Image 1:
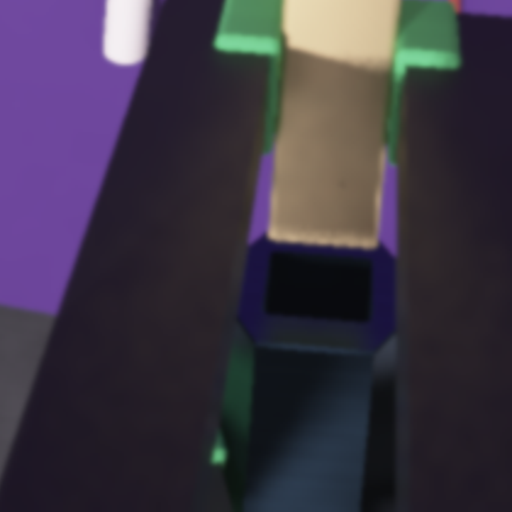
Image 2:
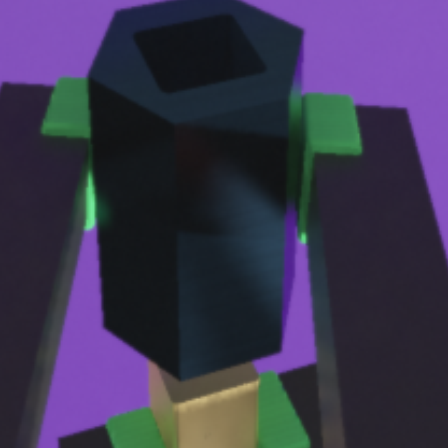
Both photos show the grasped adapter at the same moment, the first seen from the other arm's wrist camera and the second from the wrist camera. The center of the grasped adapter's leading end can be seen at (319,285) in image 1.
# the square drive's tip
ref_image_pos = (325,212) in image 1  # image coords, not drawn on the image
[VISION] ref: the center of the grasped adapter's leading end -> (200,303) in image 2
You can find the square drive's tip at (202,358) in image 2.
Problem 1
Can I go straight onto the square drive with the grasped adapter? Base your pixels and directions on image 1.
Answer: Yes. It's lined up and straight, so guide it straight on.
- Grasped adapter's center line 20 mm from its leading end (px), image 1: (308,419)
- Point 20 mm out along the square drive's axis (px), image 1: (314,351)
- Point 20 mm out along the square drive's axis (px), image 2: (200,251)
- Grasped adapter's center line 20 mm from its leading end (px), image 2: (199,190)
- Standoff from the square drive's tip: 10 mm
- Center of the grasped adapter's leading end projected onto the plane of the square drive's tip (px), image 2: (201,357)
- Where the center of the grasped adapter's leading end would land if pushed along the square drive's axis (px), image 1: (325,211)
